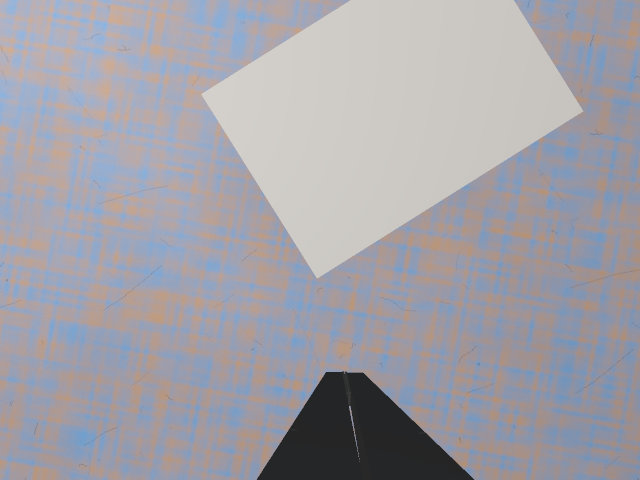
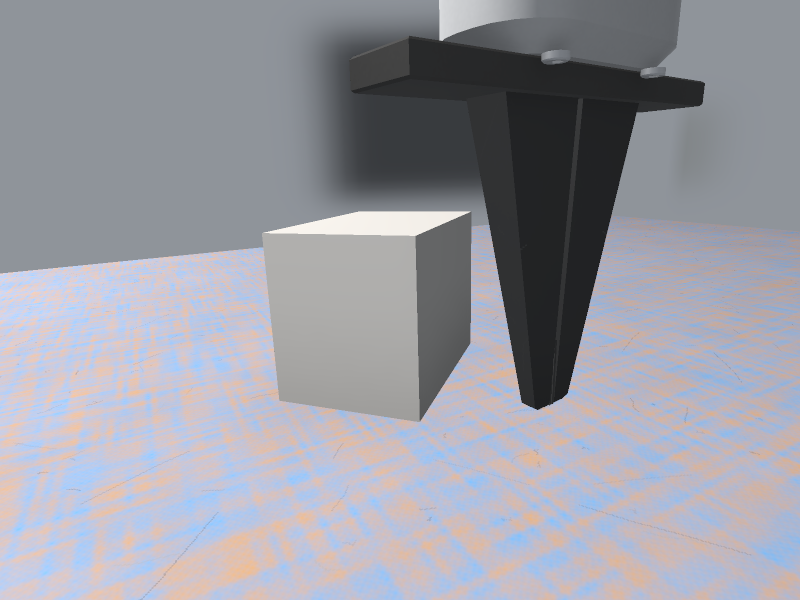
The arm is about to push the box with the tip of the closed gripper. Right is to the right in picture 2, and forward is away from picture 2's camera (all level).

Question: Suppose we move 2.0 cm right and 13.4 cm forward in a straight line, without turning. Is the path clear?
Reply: Yes.
